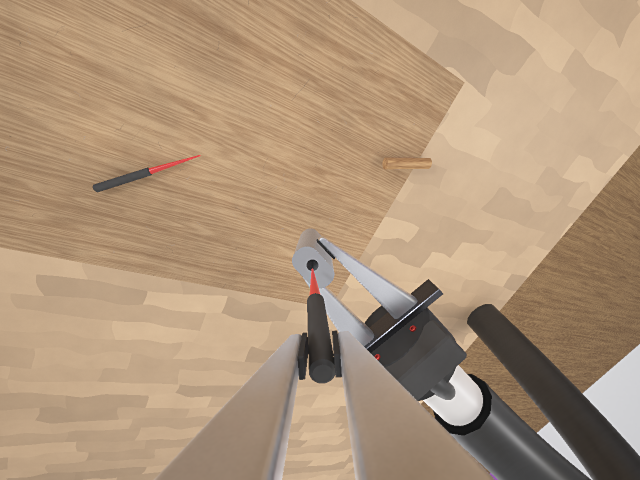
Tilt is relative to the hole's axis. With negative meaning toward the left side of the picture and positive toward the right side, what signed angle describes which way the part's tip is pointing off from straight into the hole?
-3°
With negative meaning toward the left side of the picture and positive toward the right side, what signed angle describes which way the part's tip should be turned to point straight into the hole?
+3°
